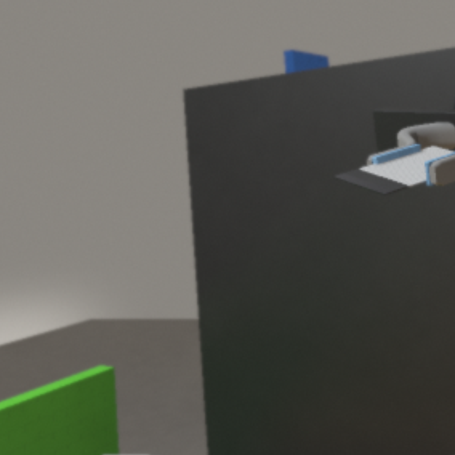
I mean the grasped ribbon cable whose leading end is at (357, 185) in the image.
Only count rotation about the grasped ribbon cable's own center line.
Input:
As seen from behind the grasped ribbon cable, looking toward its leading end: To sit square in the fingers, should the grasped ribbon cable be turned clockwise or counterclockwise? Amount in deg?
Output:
Clockwise, 9°
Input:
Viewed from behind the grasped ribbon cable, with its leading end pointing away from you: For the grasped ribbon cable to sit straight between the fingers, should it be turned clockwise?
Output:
Yes
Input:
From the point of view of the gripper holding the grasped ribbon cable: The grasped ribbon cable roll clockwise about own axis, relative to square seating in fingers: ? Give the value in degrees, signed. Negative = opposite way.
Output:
-9
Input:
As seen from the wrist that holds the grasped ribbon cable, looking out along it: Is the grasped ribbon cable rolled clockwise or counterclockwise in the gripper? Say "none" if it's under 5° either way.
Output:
Counterclockwise
